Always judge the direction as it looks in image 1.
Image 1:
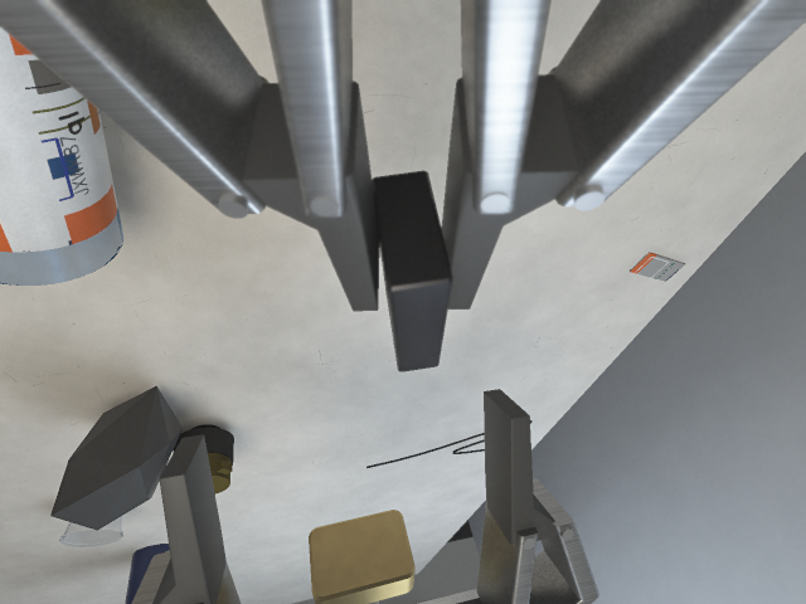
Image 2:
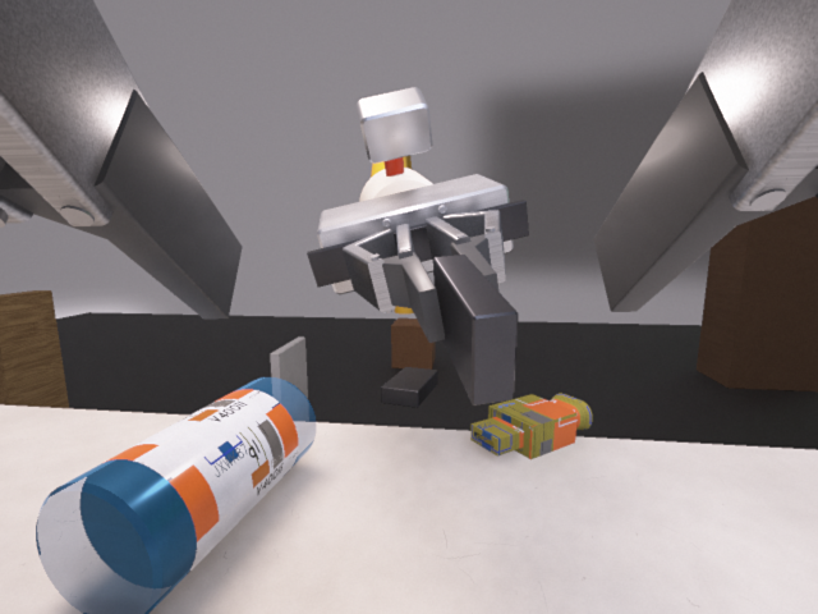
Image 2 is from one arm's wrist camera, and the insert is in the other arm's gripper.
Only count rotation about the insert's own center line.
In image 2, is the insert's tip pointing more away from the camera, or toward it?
toward

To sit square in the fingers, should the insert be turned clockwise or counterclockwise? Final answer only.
clockwise
